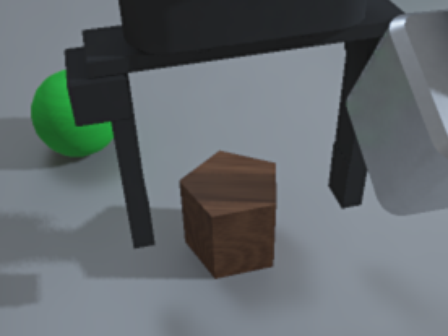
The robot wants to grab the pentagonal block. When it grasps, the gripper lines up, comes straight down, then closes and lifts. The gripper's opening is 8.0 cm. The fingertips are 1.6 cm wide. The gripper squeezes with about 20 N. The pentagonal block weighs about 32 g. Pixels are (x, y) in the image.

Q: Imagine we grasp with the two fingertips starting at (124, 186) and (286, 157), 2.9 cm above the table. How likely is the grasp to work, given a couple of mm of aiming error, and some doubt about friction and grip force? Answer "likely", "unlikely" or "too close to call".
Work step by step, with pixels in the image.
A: Way in: clear.
The fingers overlap it by 1.1 cm from their tips.
They only catch its edge, so the first finger pushes it aside.
Answer: unlikely
